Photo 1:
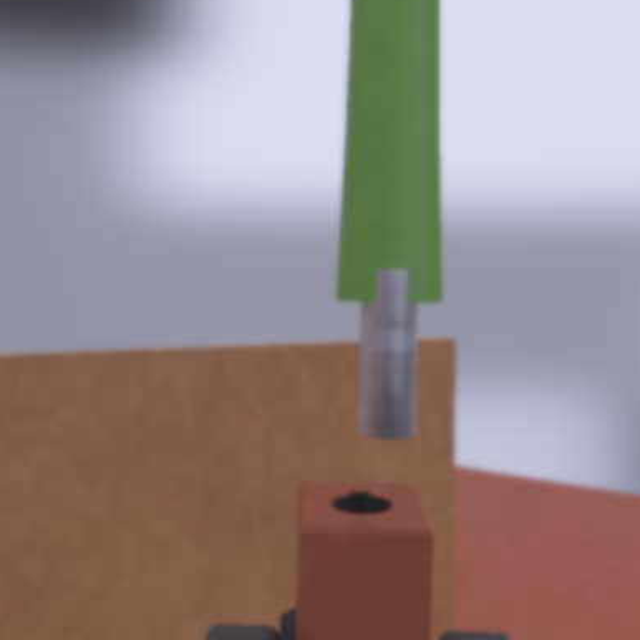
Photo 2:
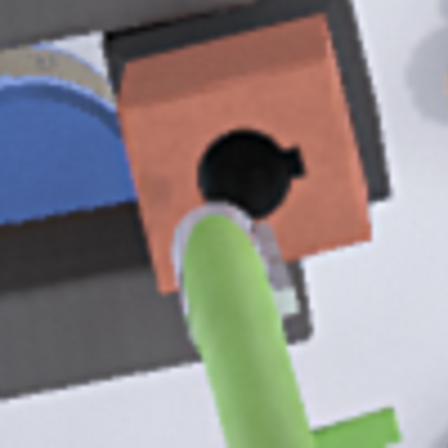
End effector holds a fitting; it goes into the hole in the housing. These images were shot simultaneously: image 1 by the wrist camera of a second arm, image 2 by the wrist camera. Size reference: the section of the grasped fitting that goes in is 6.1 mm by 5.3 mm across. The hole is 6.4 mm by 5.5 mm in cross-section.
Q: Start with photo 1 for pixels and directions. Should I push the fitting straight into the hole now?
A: Not yet. Tilt the fitting's back end 5° closer to the camera, pivoting on its leading end. Shift the fitting 2 mm left and 2 mm farther from the camera. Then push it straight in.
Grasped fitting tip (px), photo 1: (386,434)
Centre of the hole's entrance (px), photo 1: (361,504)
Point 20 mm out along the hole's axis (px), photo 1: (368,294)
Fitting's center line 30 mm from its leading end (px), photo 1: (393,109)
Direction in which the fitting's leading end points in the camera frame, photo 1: [-0.02, 1.00, -0.01]
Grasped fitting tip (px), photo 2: (215,247)
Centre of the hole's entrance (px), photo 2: (244,175)
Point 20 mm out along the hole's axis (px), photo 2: (240,267)
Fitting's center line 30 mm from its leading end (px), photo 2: (258,399)
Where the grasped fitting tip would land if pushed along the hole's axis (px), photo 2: (217,214)
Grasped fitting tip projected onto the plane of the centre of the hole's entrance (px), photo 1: (384,512)
